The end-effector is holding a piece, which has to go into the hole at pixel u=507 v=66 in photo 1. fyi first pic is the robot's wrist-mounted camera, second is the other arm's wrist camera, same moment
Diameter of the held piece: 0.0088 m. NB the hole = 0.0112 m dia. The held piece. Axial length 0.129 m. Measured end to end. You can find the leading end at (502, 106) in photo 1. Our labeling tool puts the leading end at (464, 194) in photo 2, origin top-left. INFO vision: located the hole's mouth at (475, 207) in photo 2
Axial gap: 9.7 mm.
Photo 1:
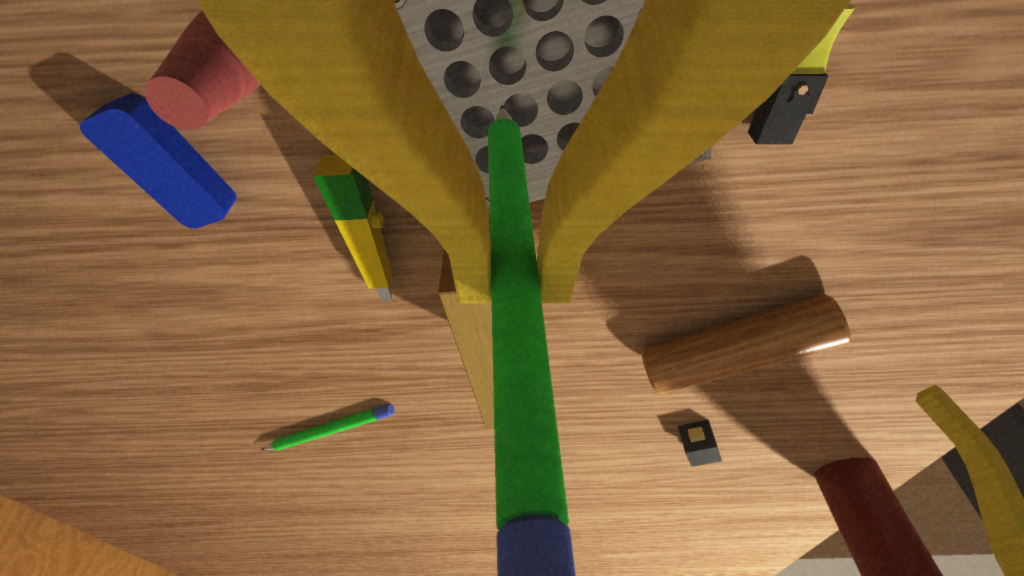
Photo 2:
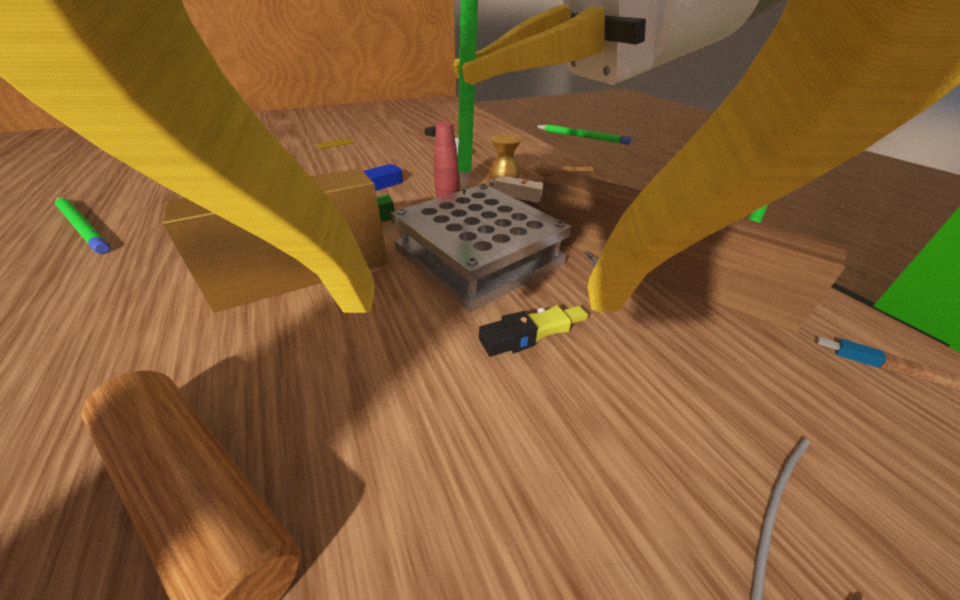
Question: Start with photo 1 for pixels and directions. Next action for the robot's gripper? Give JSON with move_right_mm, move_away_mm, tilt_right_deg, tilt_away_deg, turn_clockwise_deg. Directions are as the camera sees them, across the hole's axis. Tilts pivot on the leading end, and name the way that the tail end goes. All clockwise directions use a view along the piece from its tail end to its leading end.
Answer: {"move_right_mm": 1.6, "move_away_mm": -7.7, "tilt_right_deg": -2, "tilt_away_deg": 2, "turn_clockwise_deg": 0}
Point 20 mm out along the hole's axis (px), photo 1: (508, 96)
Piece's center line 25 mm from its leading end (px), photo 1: (505, 148)
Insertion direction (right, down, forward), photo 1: [-0.01, -0.73, 0.69]
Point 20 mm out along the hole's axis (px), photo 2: (475, 179)
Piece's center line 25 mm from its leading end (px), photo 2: (465, 157)
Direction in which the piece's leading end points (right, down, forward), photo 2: [-0.05, 0.76, 0.64]
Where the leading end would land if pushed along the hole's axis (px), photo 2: (464, 208)
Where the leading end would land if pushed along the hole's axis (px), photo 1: (502, 91)
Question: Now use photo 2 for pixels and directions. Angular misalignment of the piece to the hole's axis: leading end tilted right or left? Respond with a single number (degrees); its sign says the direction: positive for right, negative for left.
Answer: -2.4
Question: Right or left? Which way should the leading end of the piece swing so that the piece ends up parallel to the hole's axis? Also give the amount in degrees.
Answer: Right, 2.4°
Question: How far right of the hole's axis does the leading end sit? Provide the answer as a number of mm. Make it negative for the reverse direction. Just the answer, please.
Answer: -7.8
